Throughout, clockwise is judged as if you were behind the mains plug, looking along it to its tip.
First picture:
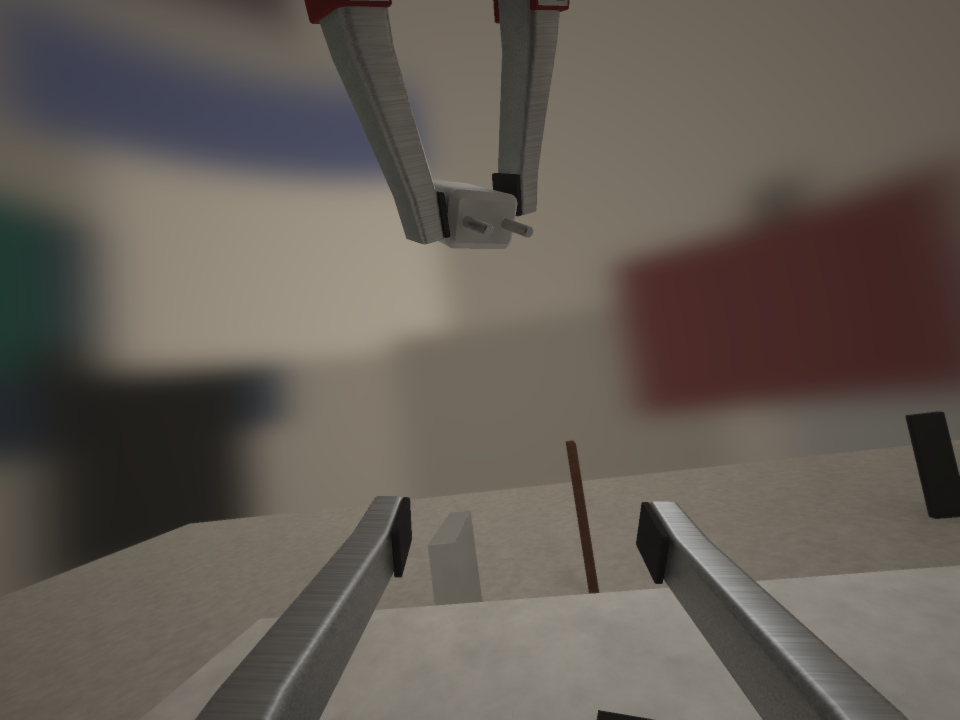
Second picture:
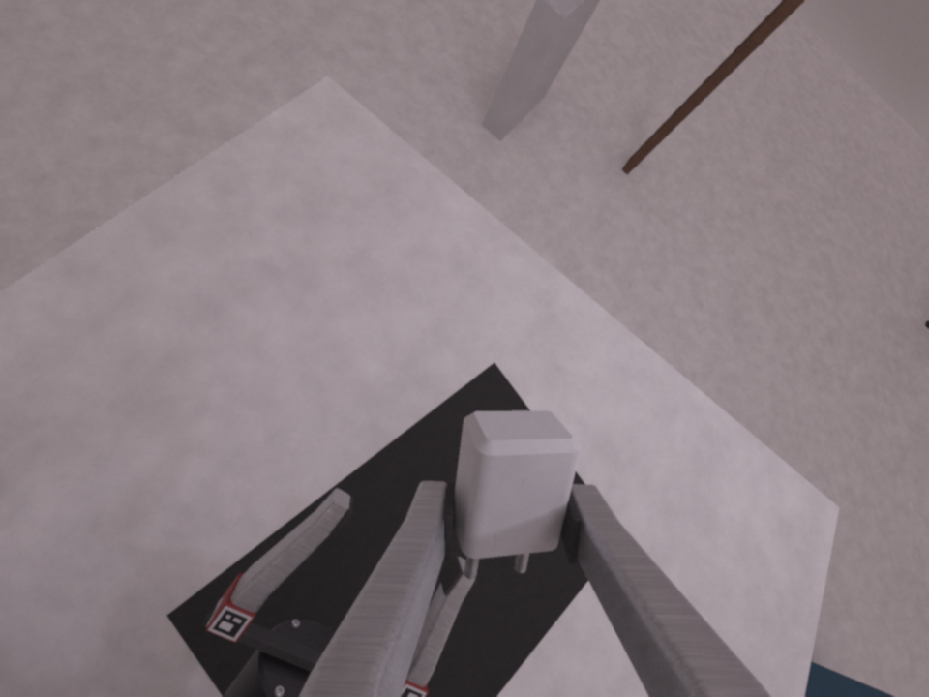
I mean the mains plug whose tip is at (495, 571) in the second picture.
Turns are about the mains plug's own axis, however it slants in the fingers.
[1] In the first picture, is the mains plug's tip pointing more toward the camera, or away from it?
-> Toward
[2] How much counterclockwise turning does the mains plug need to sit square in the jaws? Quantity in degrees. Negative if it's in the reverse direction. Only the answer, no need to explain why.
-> -14
